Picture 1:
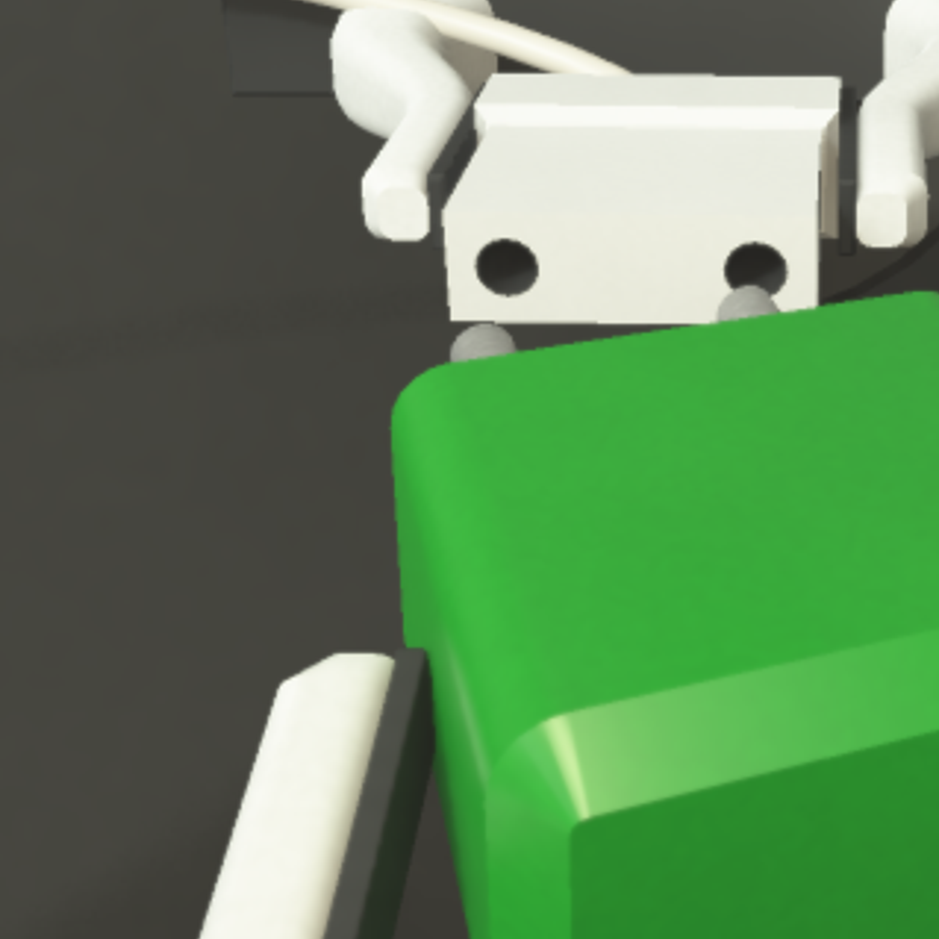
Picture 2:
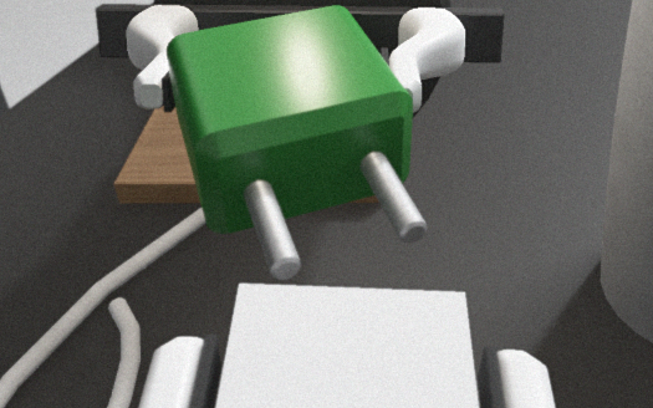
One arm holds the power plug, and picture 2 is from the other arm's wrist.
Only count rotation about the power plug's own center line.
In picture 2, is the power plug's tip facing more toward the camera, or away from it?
Toward
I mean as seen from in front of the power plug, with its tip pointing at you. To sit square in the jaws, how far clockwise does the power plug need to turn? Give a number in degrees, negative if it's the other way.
+0.2
